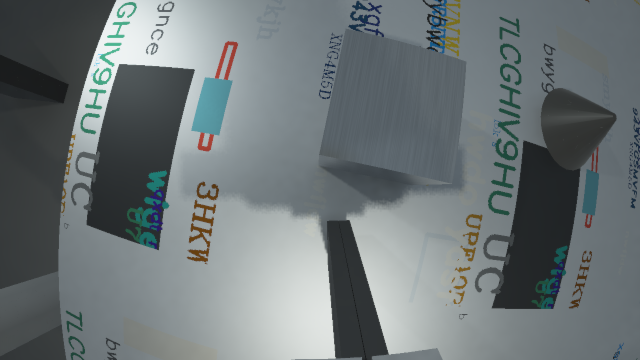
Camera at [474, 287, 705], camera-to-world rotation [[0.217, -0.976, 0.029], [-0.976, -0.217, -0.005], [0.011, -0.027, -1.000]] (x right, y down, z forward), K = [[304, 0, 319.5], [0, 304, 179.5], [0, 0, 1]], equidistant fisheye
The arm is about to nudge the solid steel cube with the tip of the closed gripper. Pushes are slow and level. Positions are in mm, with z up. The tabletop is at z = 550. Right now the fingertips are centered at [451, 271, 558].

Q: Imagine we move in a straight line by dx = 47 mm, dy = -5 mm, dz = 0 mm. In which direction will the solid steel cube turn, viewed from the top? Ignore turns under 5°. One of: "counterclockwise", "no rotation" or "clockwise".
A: no rotation
